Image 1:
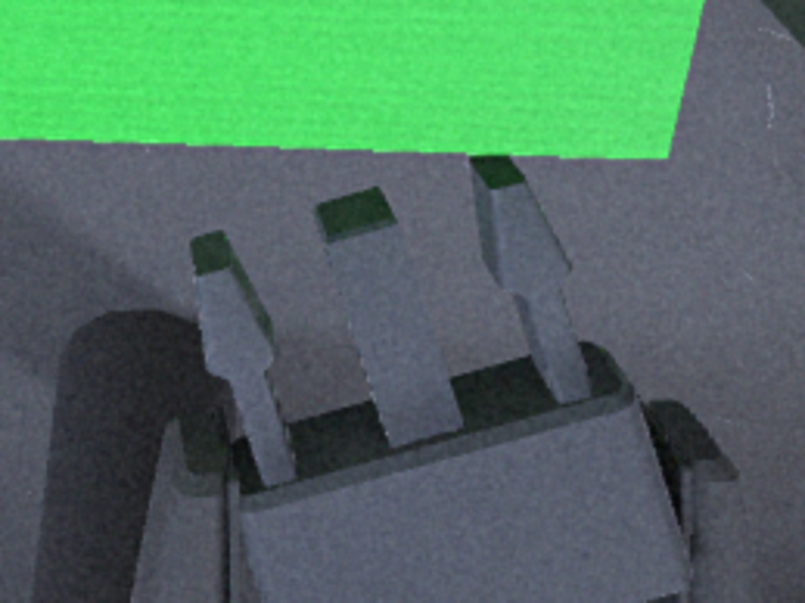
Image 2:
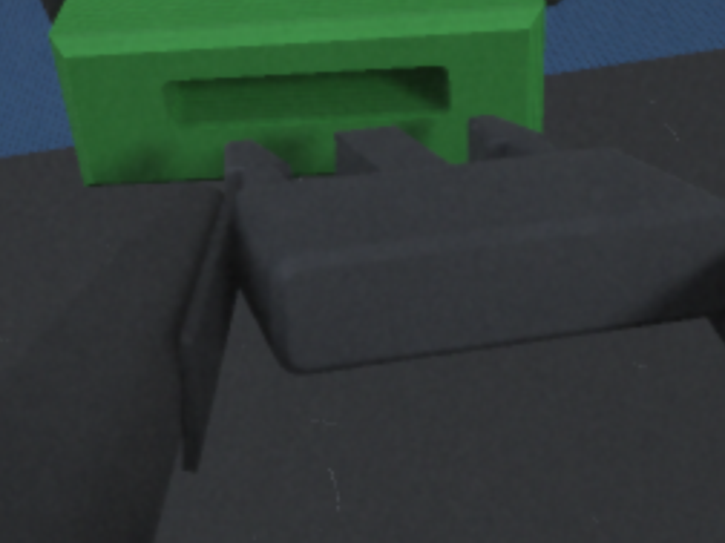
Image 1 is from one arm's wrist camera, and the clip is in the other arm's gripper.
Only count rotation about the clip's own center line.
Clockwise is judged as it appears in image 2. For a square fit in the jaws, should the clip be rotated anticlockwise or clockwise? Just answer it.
Clockwise
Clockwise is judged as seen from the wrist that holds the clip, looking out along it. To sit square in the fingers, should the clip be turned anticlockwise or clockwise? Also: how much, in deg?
3° clockwise
